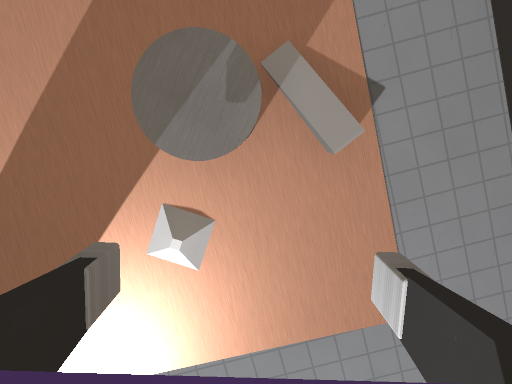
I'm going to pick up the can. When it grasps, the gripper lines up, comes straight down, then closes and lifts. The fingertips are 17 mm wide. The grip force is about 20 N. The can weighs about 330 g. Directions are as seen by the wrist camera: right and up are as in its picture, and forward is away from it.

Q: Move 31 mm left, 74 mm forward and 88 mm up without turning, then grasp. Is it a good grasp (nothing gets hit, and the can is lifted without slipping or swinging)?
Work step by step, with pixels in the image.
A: Open fingertips: (112, 87) and (278, 93)
Their height above the table: 97 mm
Way in: clear.
The fingers overlap it by 25 mm from their tips.
Width at the pads: 66 mm
Once gripped, the pads press on it head-on.
Weight: about 330 g
Center of mass: (209, 104), 5 mm horizontally from the middle of where it's gripped
The pads can hold that.
Answer: Yes
